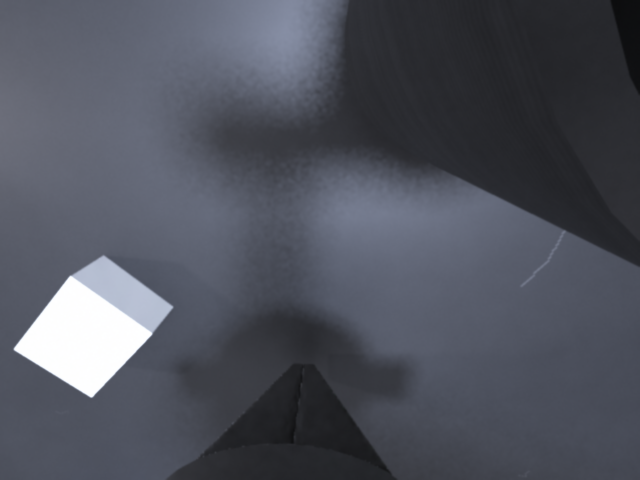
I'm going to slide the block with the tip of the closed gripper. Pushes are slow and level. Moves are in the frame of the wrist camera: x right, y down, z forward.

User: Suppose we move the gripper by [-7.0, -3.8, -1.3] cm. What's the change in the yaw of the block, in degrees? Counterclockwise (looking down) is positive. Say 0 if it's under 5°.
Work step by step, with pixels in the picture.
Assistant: The push goes from [303, 376] to [106, 286].
In the picture, it goes mostly left.
The center of mass is at [97, 327].
The push's line passes above the center of mass.
Pushing left, above the center of mass, turns it counterclockwise.
Answer: 46

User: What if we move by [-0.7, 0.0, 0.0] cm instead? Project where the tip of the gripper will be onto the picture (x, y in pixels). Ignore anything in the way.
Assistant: [285, 376]
